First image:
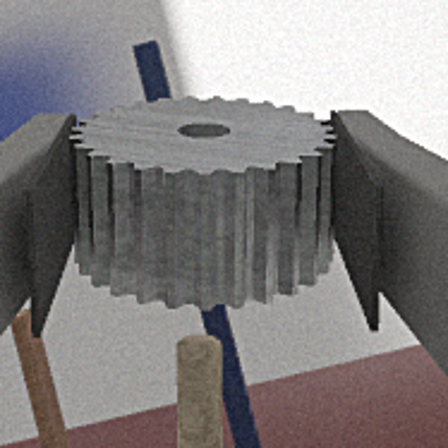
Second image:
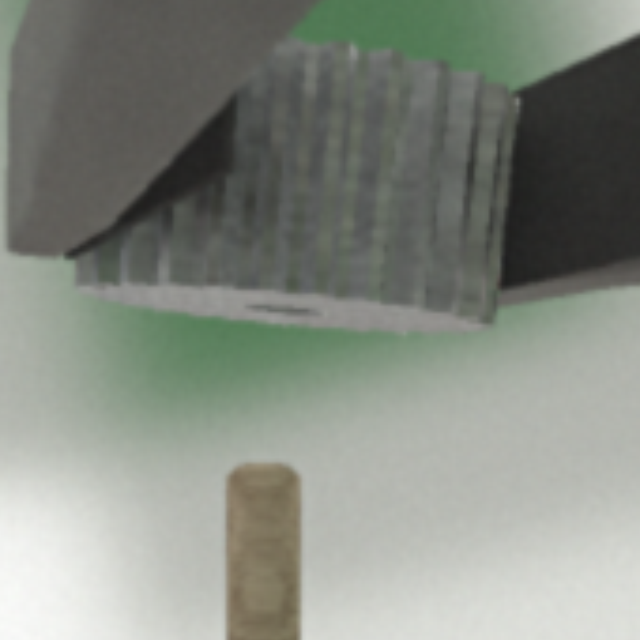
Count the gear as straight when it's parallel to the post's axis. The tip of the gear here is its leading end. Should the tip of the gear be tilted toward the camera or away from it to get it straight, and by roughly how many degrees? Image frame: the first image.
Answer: Toward the camera, 11.5°
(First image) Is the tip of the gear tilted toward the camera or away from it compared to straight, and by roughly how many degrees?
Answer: Away from the camera, 11.5°
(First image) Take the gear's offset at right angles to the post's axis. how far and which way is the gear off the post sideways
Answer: 1.0 mm right
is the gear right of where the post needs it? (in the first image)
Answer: yes
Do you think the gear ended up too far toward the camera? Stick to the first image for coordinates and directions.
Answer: Yes
